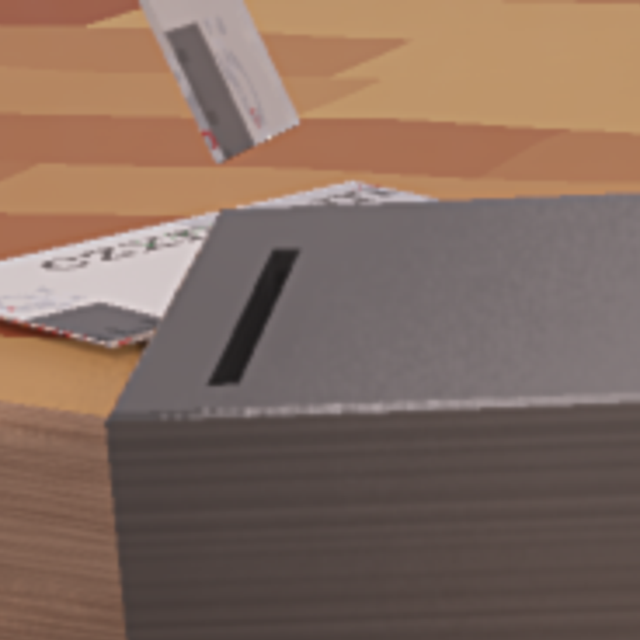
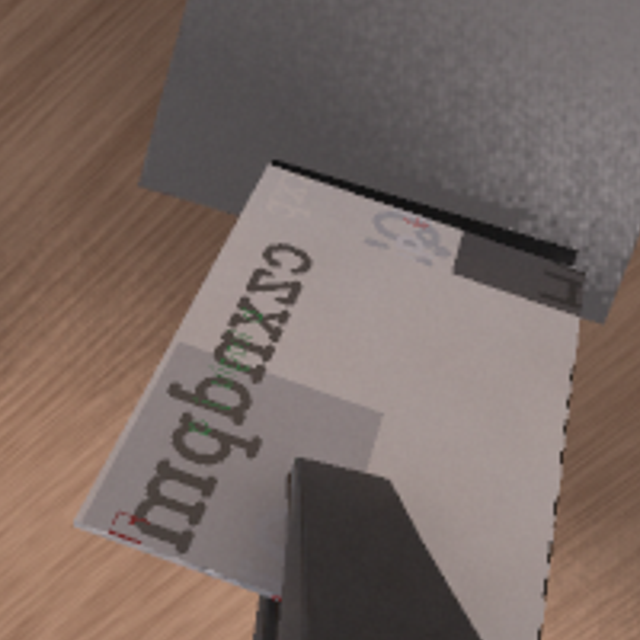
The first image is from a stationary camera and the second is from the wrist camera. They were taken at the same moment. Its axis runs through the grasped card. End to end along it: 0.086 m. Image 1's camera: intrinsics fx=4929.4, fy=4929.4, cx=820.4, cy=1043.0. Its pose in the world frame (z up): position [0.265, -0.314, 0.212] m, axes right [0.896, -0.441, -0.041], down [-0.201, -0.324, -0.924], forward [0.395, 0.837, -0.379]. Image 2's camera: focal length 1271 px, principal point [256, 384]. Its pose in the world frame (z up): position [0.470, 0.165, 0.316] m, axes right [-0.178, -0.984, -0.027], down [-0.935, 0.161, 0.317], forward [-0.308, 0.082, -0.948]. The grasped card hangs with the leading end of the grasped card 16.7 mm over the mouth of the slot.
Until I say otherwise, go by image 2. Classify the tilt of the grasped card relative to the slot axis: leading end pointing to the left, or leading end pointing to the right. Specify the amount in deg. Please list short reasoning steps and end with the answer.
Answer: Leading end at [425, 219]
50 mm back along its center line: [364, 408]
If it were straight, that would be at [464, 297]
The difference has a component of 92.7 px to the left
At about 7.82 px/mm, that's 92.7 / 7.82 = 11.9 mm
Its back end leans asin(11.9 / 50) = 14° that way, so its leading end points to the right
Answer: Right, 14°
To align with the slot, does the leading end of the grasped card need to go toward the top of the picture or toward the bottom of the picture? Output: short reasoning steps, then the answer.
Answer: Leading end at [425, 219], slot at [424, 213]
Gap along the axis ≈ 16.7 mm
Pushed straight in, it lands at [415, 201]
Its miss has a component of 12.4 px toward the top of the picture
Scale that way ≈ 5.69 px/mm
Offset = 12.4 / 5.69 = 2.2 mm
Answer: Down
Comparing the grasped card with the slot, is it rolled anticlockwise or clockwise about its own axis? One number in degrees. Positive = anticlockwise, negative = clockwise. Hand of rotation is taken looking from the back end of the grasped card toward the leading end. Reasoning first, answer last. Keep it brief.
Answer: Across its leading end, its midline runs from [276, 168] to [576, 271]
Matched to the slot, that would run from [276, 167] to [575, 273]
So it's rolled about 1° anticlockwise
Answer: 1
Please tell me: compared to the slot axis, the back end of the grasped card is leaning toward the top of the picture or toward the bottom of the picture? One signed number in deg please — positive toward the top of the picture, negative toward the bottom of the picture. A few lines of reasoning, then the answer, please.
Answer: Leading end at [425, 219]
50 mm back along its center line: [364, 408]
If it were straight, that would be at [464, 297]
The difference has a component of 121.0 px toward the bottom of the picture
At about 7.45 px/mm, that's 121.0 / 7.45 = 16.2 mm
Its back end leans asin(16.2 / 50) = 19° that way, so its leading end points toward the top of the picture
Answer: -19
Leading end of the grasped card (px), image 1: [261, 143]
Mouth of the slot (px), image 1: [256, 313]
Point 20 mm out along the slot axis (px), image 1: [239, 115]
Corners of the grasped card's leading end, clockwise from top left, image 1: [219, 164], [291, 128], [299, 124], [227, 160]
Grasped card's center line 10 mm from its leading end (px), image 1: [217, 50]
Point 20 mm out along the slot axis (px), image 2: [436, 237]
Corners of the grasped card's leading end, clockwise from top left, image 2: [276, 166], [577, 269], [575, 273], [275, 171]
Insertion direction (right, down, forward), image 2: [0.03, -0.32, 0.95]
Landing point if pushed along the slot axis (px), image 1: [275, 307]
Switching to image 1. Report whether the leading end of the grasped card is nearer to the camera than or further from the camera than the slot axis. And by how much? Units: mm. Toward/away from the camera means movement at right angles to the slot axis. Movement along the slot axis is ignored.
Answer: Further, 2.0 mm
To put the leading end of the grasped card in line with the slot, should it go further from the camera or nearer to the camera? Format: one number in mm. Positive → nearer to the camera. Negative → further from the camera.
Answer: 2.0
